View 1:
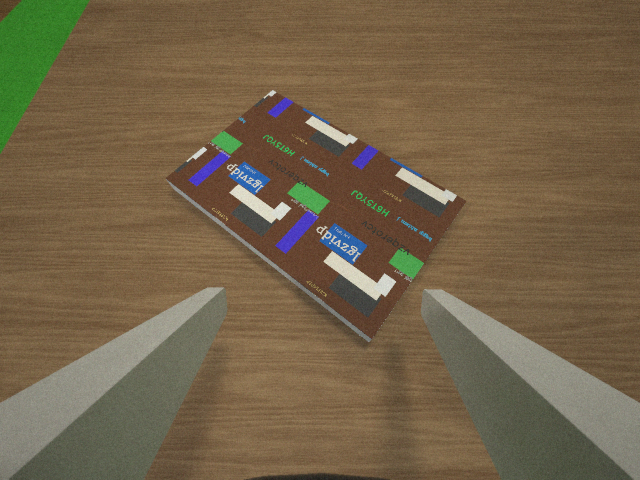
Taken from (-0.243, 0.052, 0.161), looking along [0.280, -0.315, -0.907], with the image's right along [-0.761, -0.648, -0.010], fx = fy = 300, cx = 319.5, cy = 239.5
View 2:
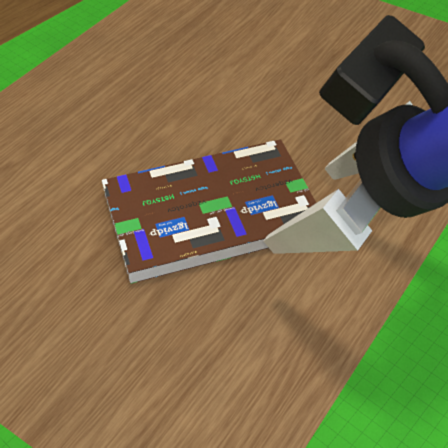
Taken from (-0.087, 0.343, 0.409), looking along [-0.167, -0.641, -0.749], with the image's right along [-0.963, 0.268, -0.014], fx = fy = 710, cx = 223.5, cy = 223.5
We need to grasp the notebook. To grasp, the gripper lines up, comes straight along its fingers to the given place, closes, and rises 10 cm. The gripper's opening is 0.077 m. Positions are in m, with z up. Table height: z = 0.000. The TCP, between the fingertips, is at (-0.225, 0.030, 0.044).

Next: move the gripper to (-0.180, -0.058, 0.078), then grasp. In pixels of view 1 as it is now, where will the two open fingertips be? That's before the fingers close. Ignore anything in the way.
(284, 57) and (465, 57)

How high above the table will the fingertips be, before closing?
0.078 m

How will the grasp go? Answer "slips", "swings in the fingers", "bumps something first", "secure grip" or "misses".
misses

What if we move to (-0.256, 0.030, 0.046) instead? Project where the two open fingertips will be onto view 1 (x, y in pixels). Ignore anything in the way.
(281, 352) and (496, 354)

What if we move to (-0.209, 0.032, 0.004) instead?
(225, 300) and (371, 301)

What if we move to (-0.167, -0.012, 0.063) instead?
(197, 130) and (373, 130)

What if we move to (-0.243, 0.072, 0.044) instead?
(170, 426) and (400, 429)
